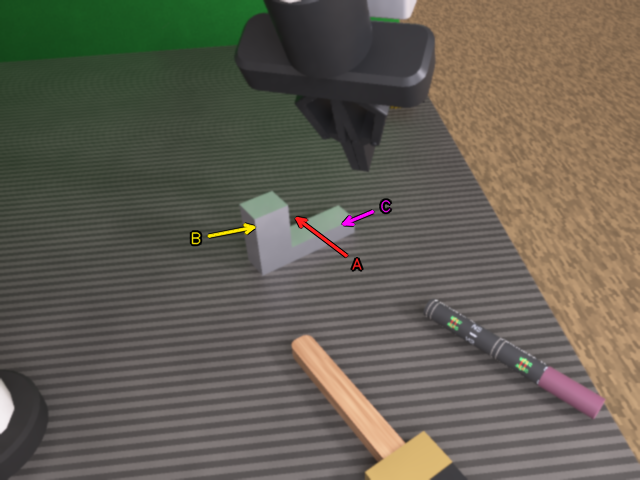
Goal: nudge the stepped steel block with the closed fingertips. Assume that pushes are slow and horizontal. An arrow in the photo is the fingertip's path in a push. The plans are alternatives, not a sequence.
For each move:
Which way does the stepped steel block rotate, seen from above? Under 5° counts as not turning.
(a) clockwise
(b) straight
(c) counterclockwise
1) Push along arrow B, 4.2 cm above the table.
b
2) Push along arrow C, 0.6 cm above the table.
b
